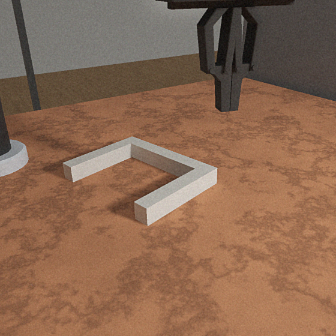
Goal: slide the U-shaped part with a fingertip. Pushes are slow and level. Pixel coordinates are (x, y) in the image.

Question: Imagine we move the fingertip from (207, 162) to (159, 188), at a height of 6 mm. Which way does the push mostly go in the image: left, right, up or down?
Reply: left

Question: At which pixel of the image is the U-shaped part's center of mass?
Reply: (148, 168)

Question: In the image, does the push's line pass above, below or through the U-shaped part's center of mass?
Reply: Below it

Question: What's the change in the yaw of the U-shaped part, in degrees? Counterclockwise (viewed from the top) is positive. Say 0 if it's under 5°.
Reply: -33
